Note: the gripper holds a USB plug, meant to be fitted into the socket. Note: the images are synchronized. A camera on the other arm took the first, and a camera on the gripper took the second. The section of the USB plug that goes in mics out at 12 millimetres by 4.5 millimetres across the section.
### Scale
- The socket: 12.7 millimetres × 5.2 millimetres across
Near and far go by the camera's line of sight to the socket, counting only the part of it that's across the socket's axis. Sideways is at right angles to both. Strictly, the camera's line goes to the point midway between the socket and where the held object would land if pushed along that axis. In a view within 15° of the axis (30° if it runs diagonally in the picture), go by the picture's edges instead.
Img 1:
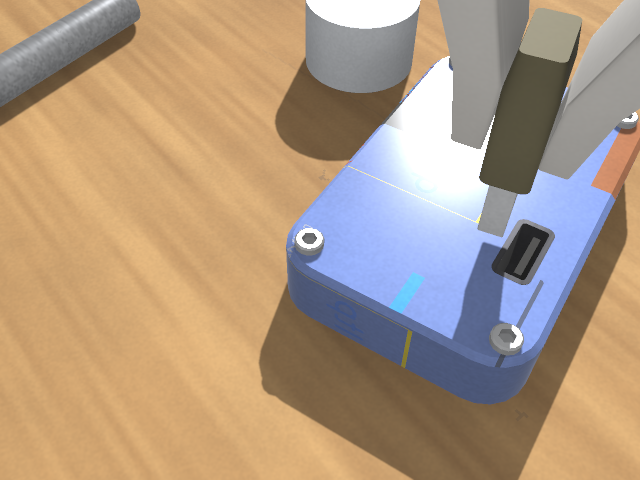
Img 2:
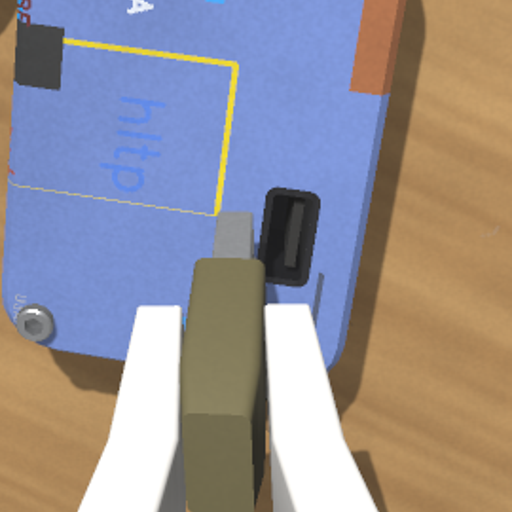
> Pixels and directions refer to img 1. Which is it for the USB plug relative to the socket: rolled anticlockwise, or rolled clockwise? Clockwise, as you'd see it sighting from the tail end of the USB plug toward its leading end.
anticlockwise
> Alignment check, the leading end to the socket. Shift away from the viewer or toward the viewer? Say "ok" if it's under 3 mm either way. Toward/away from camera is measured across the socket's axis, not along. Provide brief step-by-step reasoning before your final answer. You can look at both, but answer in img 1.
Img 1: leading end at [498, 210], socket at [523, 250]
Img 2: leading end at [236, 252], socket at [287, 237]
Let g be the gap along the axis, d the offset away from img 1's camera, and s the offset to the right in img 1
s ≈ -6.4 mm
In img 1 it looks 5.2 mm out along the axis: 0.67 g + 0.75 d + 0.03 s = 5.2
In img 2 it looks 2.0 mm out along the axis: 0.54 g - 0.84 d - 0.03 s = 2.0
Solving: g = 6.1 mm, d = 1.8 mm
Final answer: ok
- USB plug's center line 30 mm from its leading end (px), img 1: [540, 69]
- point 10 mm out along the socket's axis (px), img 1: [537, 213]
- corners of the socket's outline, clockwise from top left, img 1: [523, 222], [550, 234], [524, 281], [496, 268]
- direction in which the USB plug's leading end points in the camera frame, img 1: [0.00, 0.64, 0.77]
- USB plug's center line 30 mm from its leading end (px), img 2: [222, 421]
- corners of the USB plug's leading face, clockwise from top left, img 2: [217, 210], [253, 210], [255, 292], [221, 291]
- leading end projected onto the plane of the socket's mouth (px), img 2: [239, 225]
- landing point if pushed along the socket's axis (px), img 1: [491, 233]
